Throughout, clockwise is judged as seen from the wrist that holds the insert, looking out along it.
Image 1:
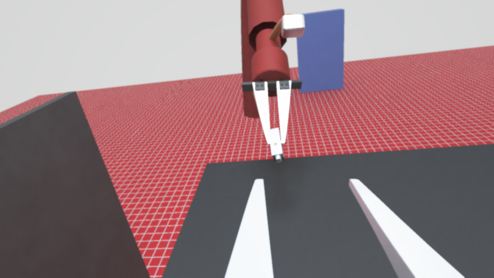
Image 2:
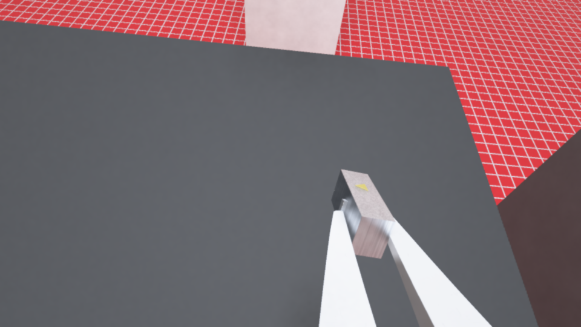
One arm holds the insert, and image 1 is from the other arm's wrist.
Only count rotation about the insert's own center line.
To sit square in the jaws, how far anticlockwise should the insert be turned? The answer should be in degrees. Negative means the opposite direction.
13
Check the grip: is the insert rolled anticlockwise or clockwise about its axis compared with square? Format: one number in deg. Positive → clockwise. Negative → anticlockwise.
13
